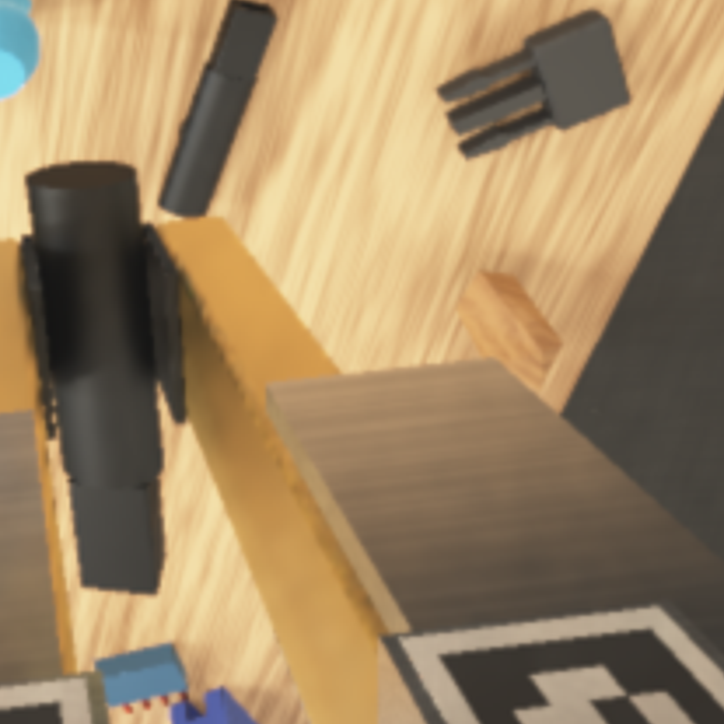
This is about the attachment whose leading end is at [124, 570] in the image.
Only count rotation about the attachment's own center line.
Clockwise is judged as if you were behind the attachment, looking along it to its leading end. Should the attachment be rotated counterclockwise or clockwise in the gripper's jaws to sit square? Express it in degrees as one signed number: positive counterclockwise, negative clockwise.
19

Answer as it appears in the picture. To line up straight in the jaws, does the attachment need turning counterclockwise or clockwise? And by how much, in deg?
Counterclockwise, 19 degrees
